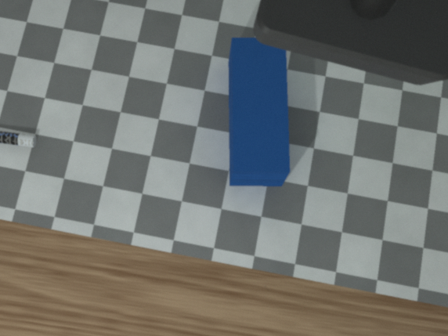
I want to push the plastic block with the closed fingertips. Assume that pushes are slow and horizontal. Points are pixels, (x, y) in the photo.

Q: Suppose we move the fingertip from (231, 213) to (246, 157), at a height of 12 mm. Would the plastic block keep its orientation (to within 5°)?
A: Yes

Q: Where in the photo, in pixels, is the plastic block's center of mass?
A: (257, 113)
